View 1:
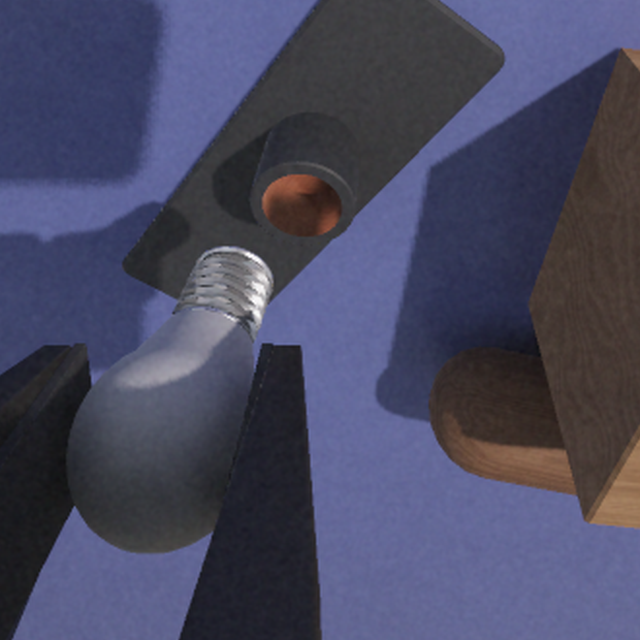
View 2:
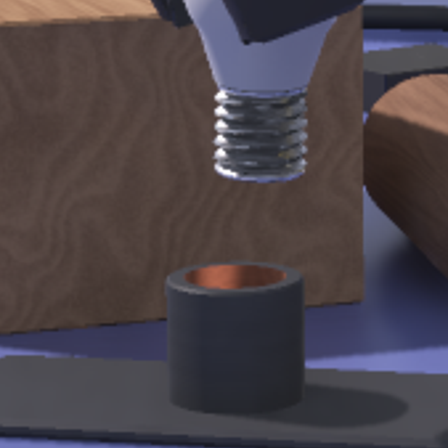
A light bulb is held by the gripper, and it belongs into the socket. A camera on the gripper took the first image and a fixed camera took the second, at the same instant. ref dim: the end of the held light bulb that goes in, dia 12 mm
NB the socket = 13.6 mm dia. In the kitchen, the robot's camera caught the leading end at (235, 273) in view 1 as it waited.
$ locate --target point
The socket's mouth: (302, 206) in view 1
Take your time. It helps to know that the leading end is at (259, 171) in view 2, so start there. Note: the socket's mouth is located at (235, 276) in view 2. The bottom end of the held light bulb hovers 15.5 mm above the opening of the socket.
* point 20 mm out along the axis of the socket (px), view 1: (285, 298)
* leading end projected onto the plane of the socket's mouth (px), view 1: (255, 206)

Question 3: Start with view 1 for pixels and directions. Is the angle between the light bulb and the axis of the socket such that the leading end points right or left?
right

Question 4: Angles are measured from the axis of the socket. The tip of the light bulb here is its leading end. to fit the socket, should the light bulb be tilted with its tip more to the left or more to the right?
left
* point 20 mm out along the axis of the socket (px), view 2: (233, 126)
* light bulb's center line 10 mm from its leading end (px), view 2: (261, 95)
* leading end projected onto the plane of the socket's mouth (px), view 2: (261, 289)
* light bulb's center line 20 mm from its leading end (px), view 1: (185, 396)
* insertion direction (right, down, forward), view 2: [0.00, 0.99, 0.17]

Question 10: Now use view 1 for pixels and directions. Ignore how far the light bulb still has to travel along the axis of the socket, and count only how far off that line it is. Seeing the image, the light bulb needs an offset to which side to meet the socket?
The right

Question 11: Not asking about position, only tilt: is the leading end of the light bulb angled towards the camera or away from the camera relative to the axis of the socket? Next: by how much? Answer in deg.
1.2 degrees towards

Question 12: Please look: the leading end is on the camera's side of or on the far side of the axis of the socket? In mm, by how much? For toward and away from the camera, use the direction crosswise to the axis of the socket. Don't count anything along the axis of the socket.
2.2 mm to the far side

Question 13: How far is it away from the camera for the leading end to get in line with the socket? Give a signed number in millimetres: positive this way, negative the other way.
-2.2

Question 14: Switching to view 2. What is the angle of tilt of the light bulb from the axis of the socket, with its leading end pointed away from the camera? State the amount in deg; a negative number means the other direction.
4.2

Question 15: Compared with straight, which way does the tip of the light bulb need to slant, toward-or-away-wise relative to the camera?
Toward the camera

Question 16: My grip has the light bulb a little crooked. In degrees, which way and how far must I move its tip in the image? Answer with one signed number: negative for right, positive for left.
-1.9°

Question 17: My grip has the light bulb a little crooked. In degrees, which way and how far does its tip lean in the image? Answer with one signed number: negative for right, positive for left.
1.9°
